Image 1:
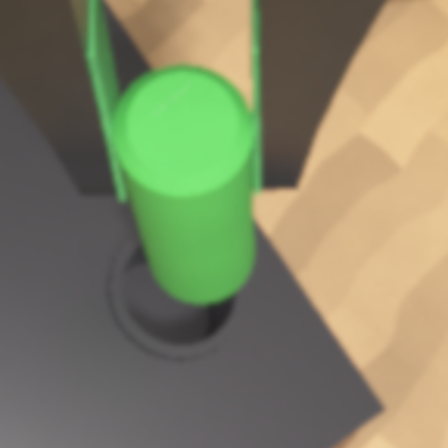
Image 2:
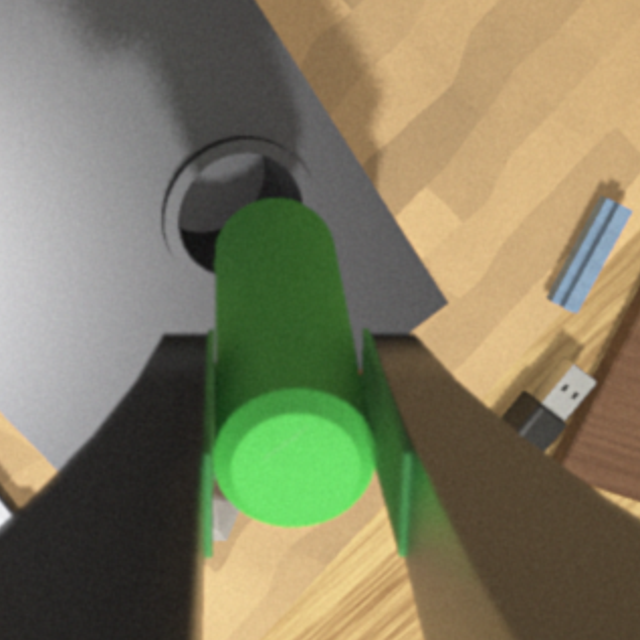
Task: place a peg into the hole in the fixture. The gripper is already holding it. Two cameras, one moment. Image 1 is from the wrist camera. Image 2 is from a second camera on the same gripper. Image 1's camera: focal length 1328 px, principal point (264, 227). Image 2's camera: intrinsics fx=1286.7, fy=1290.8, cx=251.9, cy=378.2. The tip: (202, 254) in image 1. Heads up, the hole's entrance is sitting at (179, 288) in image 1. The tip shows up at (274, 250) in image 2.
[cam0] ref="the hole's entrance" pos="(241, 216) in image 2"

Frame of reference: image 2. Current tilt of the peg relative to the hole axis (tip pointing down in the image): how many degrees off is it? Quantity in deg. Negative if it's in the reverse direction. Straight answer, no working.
-0.2
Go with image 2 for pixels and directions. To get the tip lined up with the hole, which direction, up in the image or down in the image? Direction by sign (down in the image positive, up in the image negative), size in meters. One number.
0.001
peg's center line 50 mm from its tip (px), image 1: (187, 157)
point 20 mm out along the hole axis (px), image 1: (205, 259)
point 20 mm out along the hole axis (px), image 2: (278, 262)
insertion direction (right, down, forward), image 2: [-0.29, -0.45, 0.84]
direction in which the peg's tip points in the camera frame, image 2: [-0.02, -0.48, 0.88]
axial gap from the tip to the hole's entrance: 0.018 m
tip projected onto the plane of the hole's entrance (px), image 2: (241, 209)
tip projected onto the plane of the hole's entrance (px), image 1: (179, 281)
